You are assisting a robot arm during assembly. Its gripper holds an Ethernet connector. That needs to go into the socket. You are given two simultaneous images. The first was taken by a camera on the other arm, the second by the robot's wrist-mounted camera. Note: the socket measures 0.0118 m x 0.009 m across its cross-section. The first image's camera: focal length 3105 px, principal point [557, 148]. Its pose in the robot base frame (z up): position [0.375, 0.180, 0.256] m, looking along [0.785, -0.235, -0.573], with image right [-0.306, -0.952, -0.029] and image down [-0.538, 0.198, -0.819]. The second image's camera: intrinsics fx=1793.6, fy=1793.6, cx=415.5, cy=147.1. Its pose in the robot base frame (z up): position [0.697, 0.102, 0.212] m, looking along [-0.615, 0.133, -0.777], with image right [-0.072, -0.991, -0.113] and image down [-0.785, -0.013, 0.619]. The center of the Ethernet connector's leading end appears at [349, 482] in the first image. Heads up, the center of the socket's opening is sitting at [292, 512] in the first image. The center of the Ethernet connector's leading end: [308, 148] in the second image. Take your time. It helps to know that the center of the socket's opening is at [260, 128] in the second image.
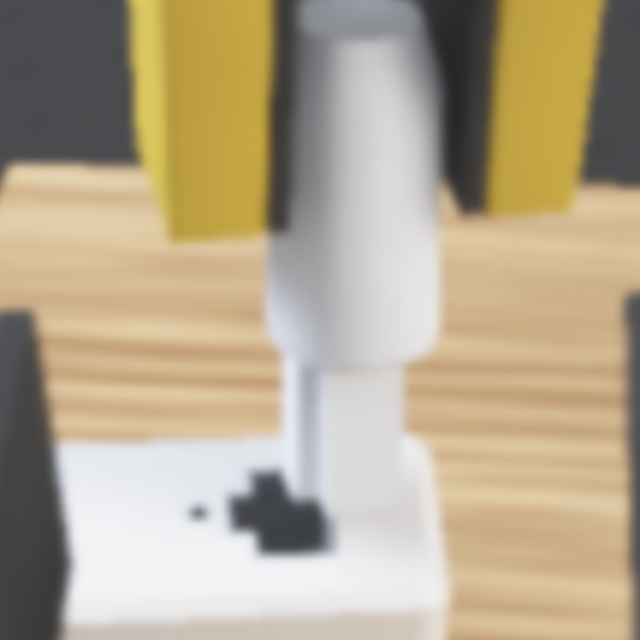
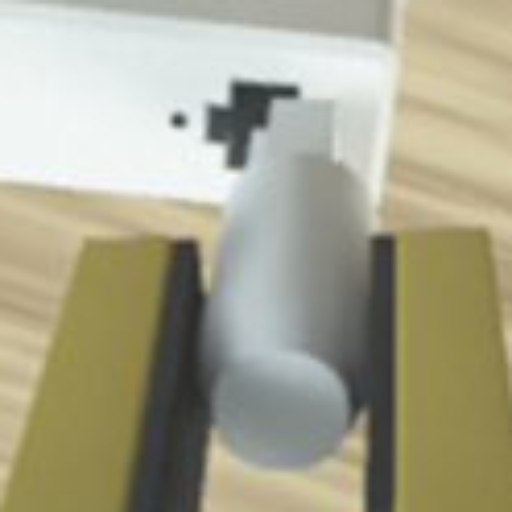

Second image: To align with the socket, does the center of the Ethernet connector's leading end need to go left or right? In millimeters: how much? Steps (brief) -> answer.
Tip at [308, 148], socket at [260, 128]
Gap along the axis ≈ 2.9 mm
Pushed straight in, it lands at [310, 130]
Its miss has a component of 50.3 px right
Scale that way ≈ 9.68 px/mm
Offset = 50.3 / 9.68 = 5.2 mm
So: 5.2 mm left

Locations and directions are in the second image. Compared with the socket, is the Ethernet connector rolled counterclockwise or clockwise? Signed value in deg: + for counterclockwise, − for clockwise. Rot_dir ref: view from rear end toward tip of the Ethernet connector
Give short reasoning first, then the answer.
Across its tip, its midline runs from [266, 149] to [351, 147]
Matched to the socket, that would run from [266, 144] to [351, 153]
So it's rolled about 9° counterclockwise
So: 9

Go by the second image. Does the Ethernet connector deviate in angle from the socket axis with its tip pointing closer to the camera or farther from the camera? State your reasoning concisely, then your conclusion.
If it were straight, the Ethernet connector would be seen about 39° from end-on
It's seen about 28° from end-on
Its rear end leans 39 - 28 = 11° closer to the camera, so its tip points farther from the camera
So: Farther
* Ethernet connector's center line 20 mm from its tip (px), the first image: [352, 282]
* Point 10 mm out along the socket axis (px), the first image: [293, 426]
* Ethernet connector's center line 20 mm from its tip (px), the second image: [298, 250]
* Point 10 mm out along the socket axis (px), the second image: [251, 191]
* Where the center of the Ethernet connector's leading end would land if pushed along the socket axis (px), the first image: [349, 507]
